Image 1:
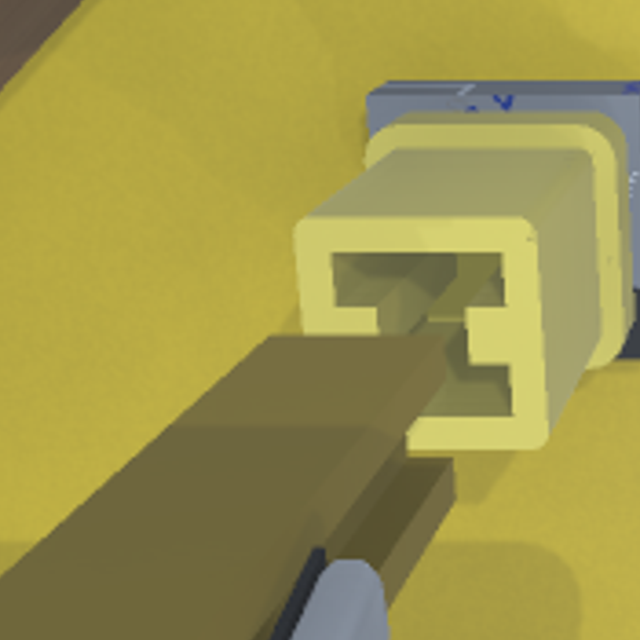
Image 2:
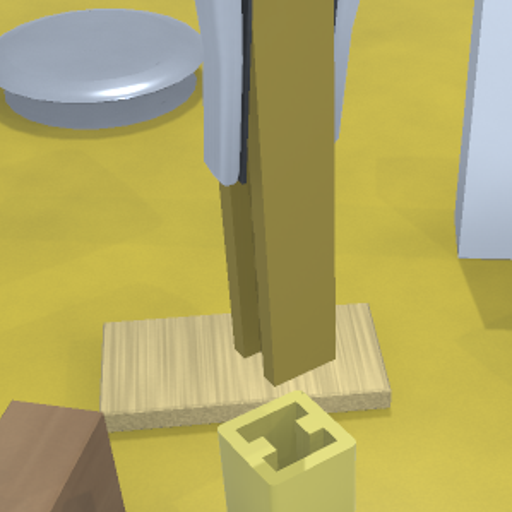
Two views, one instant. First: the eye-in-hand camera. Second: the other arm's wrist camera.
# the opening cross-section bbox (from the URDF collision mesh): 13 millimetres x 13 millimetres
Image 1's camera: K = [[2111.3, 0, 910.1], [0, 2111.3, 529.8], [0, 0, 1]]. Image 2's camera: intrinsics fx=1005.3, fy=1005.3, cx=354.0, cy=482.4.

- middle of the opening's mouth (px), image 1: (423, 335)
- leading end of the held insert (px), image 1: (364, 418)
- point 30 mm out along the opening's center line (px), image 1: (320, 457)
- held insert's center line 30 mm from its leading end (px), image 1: (231, 578)
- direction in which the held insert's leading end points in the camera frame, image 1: [0.00, -0.34, 0.94]
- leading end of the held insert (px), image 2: (284, 354)
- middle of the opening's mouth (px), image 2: (286, 435)
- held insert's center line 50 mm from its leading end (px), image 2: (269, 41)
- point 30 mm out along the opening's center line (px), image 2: (279, 293)
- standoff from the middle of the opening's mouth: 18.6 mm
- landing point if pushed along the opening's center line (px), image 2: (288, 438)
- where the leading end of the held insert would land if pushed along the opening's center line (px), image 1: (423, 346)
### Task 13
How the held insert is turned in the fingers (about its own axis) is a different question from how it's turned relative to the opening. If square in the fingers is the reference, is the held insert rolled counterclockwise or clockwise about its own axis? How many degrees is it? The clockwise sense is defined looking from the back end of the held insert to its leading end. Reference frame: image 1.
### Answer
0 degrees
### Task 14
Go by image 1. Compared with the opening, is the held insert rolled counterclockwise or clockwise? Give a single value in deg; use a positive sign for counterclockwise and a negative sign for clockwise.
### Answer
0
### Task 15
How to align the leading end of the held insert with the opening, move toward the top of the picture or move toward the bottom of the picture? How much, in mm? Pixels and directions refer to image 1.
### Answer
up, 0.9 mm
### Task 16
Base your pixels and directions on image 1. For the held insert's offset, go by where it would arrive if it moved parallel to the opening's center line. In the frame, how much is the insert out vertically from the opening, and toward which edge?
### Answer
0.9 mm, toward the bottom edge
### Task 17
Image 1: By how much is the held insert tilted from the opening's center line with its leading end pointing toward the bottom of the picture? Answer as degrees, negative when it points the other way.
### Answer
0
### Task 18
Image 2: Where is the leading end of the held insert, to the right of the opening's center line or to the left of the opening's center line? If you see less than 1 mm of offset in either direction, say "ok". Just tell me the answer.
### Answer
ok
